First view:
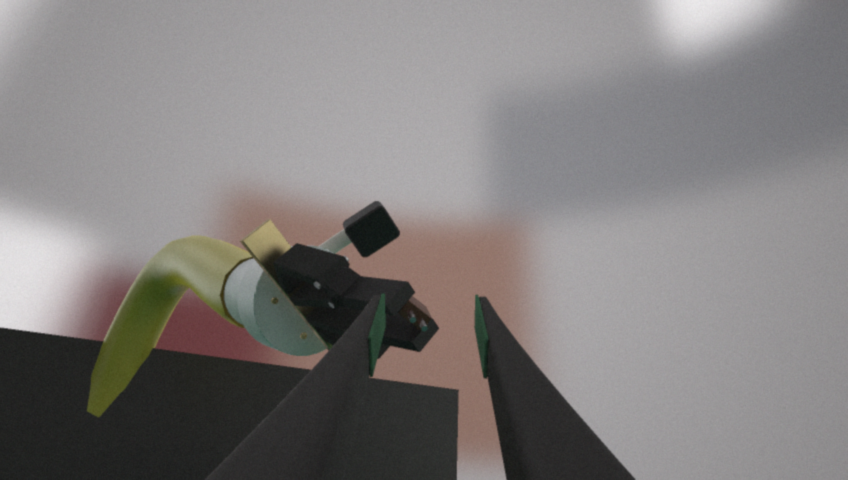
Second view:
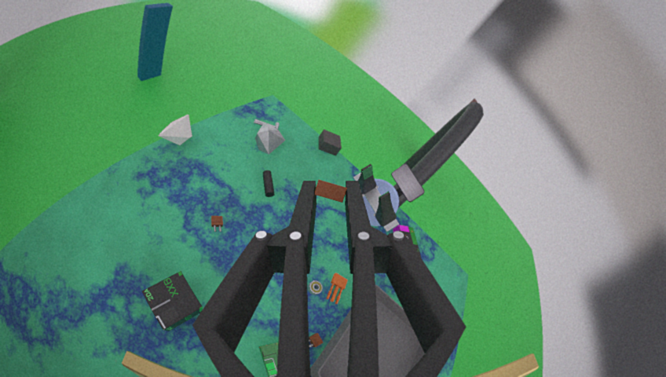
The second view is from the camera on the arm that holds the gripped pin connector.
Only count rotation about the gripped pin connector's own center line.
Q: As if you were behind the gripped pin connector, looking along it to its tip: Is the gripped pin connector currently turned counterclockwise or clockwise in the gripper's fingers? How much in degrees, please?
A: clockwise, 16°
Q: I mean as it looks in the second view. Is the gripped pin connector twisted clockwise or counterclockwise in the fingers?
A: clockwise
